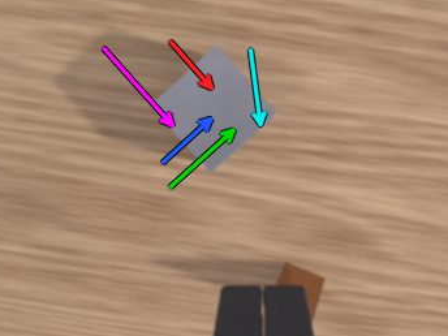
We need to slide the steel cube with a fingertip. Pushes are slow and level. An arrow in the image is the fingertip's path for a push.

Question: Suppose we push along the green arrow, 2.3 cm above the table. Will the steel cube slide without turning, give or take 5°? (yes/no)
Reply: no
